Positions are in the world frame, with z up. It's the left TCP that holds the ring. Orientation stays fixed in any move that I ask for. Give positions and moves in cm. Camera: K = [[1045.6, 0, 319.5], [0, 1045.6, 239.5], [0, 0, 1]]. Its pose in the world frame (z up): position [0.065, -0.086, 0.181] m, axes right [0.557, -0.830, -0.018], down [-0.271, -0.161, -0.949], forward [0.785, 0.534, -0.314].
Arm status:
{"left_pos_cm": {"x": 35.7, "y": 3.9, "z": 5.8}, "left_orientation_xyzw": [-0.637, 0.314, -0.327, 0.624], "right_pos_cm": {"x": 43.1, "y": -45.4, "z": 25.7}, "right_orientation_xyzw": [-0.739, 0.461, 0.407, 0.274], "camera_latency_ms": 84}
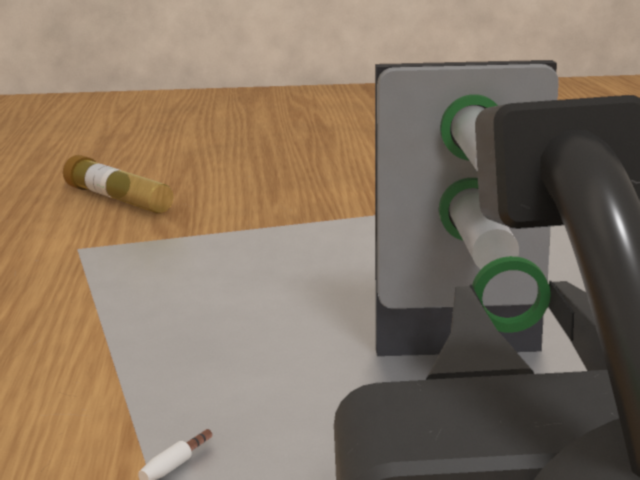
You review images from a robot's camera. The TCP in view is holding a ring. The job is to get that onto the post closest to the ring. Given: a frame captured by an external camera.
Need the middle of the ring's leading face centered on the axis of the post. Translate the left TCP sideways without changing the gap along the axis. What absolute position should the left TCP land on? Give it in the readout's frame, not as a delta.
{"x": 35.7, "y": 3.9, "z": 6.4}
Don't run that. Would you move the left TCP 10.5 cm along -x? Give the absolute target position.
{"x": 25.2, "y": 3.9, "z": 5.8}
